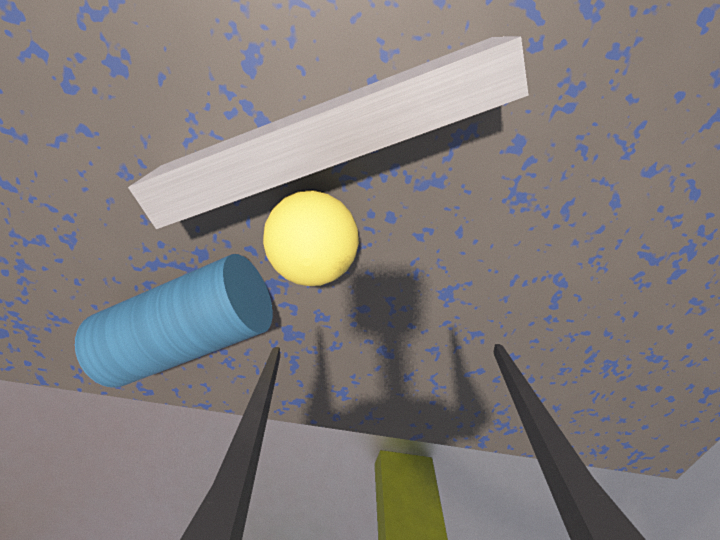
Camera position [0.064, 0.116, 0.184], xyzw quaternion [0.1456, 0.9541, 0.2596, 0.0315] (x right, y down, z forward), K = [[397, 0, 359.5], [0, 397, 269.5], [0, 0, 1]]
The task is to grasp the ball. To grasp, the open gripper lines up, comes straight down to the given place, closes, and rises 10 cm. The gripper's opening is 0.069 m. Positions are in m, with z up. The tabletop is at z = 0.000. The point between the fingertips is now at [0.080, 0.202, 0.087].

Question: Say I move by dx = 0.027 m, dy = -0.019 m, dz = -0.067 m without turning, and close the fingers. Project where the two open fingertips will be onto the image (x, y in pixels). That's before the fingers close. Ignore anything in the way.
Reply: [231, 234] and [384, 232]

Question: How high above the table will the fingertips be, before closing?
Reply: 0.020 m

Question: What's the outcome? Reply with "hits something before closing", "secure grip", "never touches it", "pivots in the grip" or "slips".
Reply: secure grip

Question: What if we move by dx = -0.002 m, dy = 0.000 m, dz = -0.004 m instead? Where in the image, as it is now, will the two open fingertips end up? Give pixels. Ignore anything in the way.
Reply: [288, 341] and [497, 339]

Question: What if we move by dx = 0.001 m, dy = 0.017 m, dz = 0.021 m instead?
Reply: [287, 441] and [518, 437]

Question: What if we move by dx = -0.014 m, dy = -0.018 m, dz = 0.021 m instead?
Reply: [291, 342] and [568, 338]

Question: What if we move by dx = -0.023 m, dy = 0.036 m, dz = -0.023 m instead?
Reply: [375, 364] and [544, 362]

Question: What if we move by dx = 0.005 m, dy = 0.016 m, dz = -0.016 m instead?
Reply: [290, 355] and [472, 352]

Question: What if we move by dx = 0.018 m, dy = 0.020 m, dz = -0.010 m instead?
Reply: [261, 383] and [445, 380]

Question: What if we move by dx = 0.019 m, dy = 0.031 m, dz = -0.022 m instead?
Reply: [276, 379] and [442, 377]
